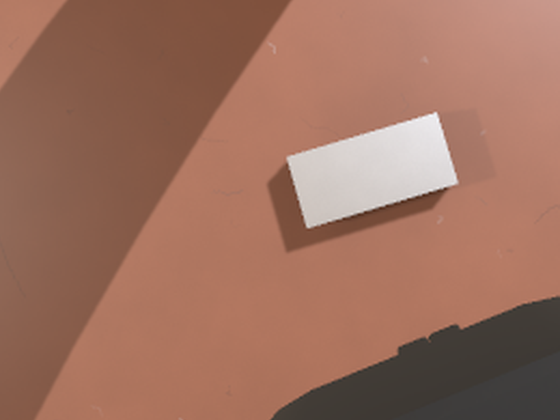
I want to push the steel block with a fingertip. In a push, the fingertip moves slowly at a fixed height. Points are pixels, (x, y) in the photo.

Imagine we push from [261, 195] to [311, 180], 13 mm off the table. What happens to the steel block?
It slides along with almost no turn.
